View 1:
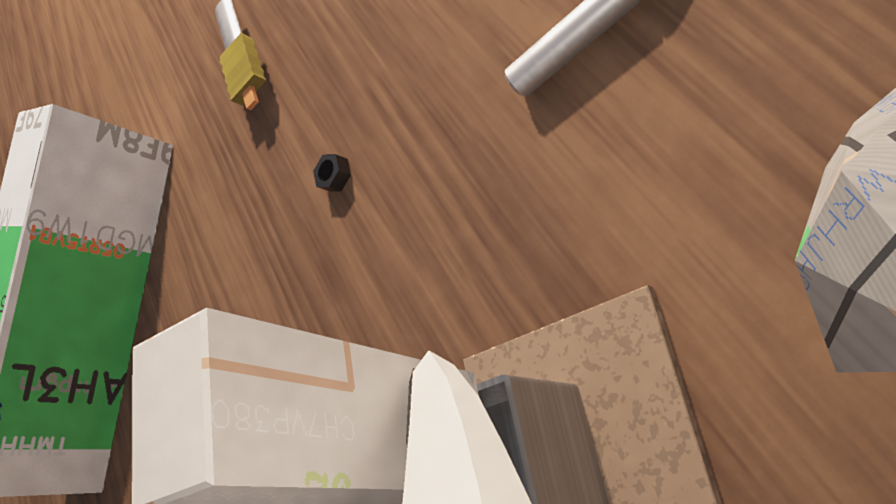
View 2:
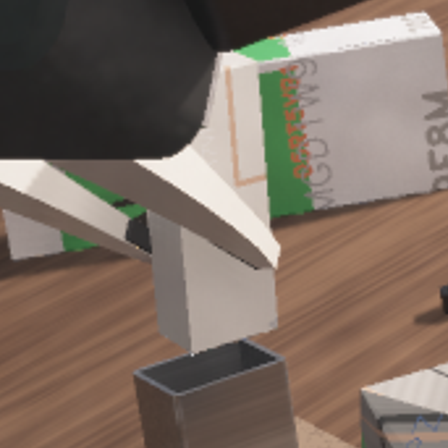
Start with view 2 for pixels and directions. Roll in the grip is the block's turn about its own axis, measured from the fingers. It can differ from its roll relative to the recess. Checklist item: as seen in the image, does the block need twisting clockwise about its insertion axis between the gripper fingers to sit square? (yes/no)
No
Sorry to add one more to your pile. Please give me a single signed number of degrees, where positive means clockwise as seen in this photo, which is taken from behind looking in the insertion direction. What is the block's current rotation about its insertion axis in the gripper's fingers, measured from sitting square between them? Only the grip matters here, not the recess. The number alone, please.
28
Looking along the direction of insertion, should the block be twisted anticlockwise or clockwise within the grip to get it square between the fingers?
anticlockwise
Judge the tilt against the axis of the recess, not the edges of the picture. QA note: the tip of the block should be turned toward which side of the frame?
Right
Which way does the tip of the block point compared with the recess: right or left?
Left
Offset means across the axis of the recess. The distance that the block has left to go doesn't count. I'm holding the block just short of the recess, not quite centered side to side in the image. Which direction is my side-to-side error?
Rightward.
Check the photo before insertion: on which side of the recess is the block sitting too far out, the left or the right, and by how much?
The right, 3.0 mm
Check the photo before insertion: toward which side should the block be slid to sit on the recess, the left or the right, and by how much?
The left, 3.0 mm
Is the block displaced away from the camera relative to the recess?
Yes
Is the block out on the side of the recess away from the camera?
Yes
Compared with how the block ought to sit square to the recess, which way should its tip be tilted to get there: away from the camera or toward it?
Toward it
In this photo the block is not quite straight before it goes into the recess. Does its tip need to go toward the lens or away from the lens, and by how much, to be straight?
Toward the lens, 3°
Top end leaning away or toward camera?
toward
